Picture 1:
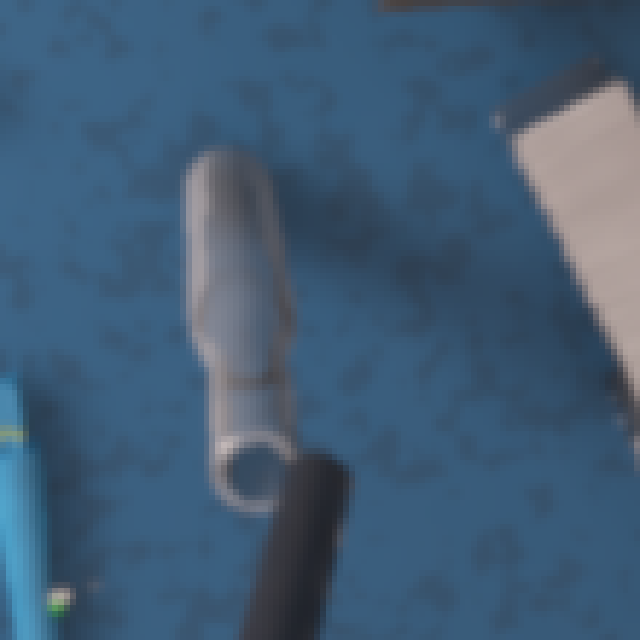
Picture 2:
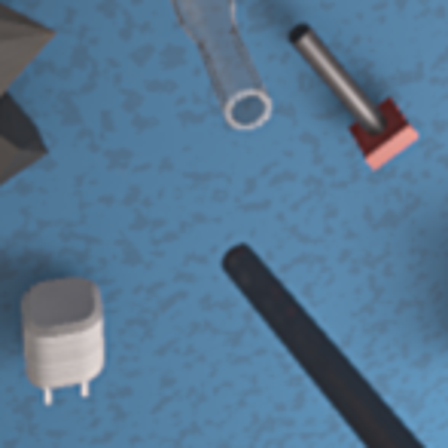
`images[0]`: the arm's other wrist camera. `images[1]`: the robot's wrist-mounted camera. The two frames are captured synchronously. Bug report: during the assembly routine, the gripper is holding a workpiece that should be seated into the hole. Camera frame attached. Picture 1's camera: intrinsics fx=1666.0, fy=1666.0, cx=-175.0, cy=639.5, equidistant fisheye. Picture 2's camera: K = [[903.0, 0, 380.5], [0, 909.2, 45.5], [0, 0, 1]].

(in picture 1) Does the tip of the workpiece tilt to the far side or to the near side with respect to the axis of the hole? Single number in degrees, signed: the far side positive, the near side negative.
-8
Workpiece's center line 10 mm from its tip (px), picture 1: x=301, y=550
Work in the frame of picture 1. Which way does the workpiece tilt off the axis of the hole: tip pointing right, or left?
Right
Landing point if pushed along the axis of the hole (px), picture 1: x=297, y=354
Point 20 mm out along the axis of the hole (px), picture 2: x=273, y=169
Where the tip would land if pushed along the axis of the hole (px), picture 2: x=204, y=161
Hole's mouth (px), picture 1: x=258, y=473
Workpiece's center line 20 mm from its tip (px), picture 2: x=293, y=326
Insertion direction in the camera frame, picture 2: [-0.35, -0.49, 0.79]
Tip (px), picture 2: x=236, y=258
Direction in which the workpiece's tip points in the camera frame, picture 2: [-0.58, -0.39, 0.71]
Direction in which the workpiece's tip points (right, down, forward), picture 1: [0.36, -0.65, 0.67]
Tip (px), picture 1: x=318, y=481
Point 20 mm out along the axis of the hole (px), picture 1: x=266, y=565
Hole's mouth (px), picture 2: x=248, y=110
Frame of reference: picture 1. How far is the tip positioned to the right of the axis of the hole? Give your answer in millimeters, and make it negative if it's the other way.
+5.8
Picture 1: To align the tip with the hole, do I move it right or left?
Left
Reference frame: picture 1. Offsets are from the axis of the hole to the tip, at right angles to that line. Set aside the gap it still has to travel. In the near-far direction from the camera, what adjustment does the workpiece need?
Move it farther from the camera.
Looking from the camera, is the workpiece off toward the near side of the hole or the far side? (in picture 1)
Near side
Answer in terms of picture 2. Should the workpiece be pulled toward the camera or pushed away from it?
pulled
